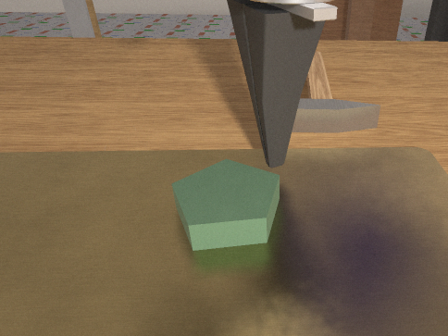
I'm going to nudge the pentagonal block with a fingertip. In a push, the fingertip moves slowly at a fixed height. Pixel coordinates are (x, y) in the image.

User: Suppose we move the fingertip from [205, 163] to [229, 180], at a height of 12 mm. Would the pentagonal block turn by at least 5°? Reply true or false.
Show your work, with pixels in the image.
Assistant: In the image, it goes mostly right.
The center of mass is at [228, 201].
The push's line passes above the center of mass.
Pushing right, above the center of mass, turns it clockwise.
Answer: true
